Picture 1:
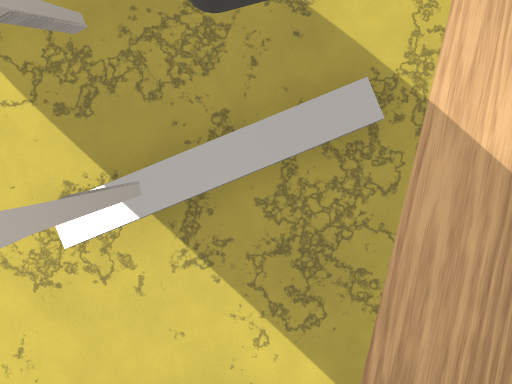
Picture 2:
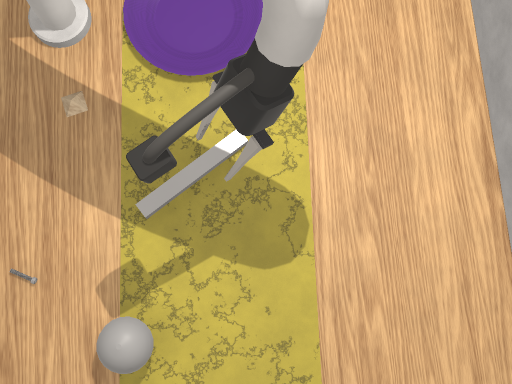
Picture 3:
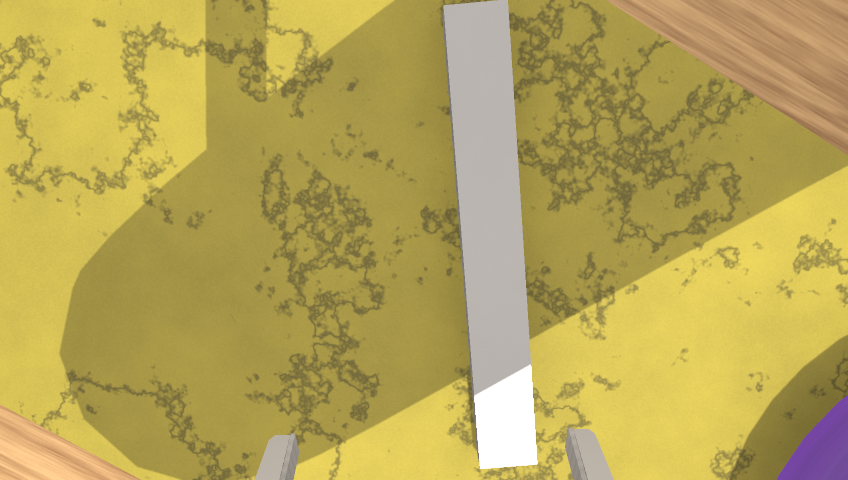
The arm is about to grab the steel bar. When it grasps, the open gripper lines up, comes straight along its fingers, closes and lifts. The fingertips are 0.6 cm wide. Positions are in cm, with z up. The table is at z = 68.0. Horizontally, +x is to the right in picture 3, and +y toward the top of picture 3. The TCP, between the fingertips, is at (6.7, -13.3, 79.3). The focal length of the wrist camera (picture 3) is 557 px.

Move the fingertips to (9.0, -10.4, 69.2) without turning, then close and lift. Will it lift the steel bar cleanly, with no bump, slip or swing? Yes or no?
Yes

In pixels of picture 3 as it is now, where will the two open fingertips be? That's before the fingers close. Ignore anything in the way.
(411, 245) and (562, 241)

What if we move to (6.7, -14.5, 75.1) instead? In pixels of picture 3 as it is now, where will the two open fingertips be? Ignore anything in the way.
(330, 411) and (529, 407)

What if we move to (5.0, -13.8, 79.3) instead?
(221, 463) and (488, 458)

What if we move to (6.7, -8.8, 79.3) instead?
(290, 236) and (573, 230)
